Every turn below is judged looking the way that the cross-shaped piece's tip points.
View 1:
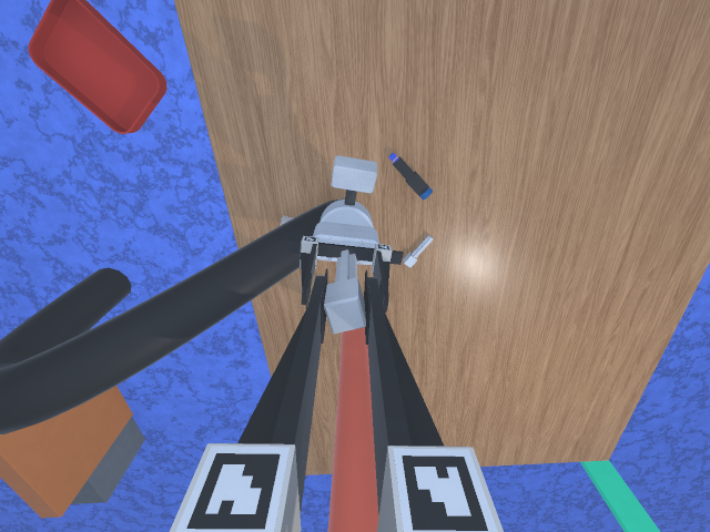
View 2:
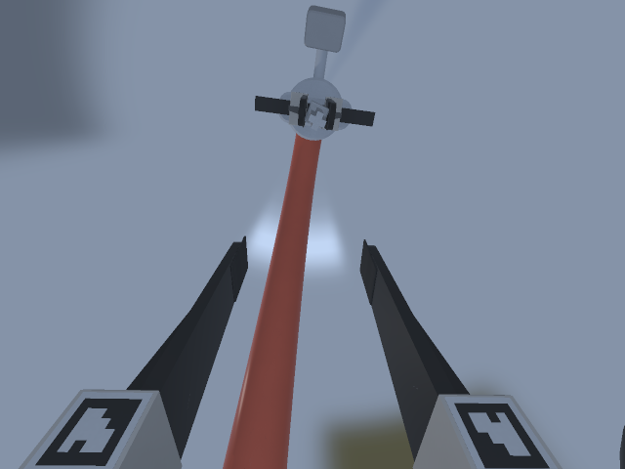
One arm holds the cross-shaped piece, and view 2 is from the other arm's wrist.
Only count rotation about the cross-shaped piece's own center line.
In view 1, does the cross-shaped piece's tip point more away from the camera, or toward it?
Away

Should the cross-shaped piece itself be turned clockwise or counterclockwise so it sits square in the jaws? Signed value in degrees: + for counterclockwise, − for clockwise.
-16

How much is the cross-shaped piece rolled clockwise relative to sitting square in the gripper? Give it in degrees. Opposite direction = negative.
-16
